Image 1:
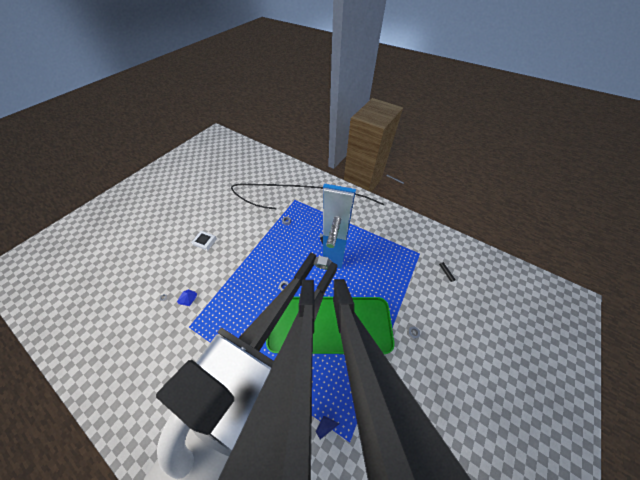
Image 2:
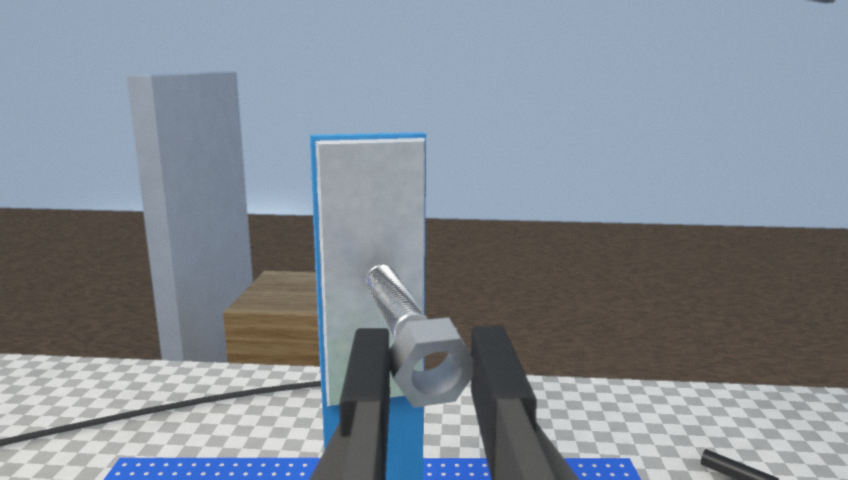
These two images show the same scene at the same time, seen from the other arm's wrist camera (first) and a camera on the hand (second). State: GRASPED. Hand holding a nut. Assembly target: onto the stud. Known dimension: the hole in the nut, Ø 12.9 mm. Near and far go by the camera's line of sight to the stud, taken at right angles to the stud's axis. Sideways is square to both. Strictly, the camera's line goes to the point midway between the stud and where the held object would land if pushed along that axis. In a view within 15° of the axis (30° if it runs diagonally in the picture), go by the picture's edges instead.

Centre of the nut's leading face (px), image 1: (323, 259)
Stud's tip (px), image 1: (330, 246)
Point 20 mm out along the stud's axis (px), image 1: (326, 258)
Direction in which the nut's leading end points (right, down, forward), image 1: [0.25, -0.90, 0.37]
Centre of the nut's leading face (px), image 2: (426, 350)
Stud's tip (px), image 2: (412, 331)
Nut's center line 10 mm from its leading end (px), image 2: (436, 373)
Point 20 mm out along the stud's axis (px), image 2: (430, 361)
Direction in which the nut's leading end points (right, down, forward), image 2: [-0.25, -0.40, 0.88]
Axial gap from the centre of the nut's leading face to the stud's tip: 25 mm
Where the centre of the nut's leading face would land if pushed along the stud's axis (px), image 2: (404, 314)
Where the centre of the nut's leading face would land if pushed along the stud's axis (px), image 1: (328, 243)
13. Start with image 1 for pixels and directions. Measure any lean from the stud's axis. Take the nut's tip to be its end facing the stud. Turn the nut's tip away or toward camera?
away
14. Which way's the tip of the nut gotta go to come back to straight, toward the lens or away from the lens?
Away
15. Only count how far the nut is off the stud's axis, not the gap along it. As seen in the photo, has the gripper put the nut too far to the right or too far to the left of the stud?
It has put it too far to the left.
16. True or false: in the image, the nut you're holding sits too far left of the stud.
True
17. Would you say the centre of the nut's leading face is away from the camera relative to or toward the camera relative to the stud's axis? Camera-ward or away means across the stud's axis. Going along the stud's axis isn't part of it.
Toward
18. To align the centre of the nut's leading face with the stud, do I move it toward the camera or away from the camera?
Away
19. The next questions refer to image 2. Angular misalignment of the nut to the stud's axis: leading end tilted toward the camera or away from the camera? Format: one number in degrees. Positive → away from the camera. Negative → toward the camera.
-6.6
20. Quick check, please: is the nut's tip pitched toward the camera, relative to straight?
Yes
